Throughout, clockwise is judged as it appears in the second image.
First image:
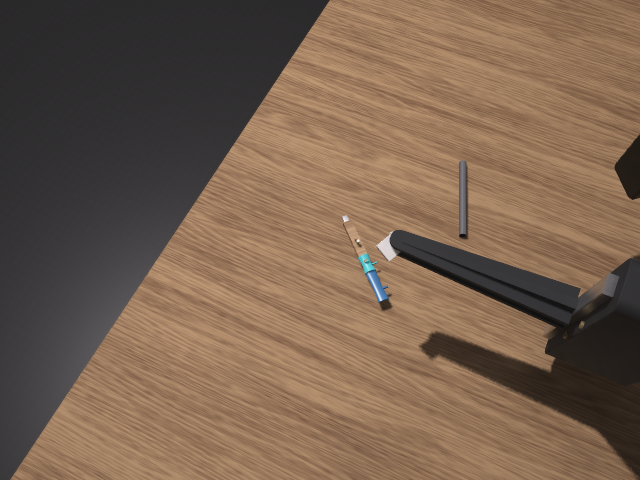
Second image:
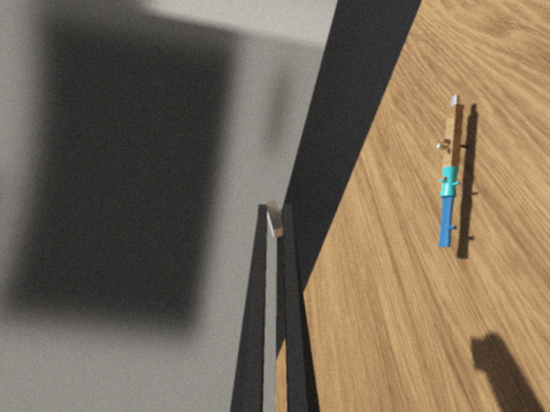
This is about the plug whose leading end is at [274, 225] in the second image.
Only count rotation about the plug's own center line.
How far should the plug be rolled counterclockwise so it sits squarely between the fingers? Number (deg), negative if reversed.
-16
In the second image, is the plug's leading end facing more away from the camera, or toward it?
away
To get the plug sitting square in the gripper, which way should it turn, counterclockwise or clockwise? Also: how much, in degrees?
16° clockwise
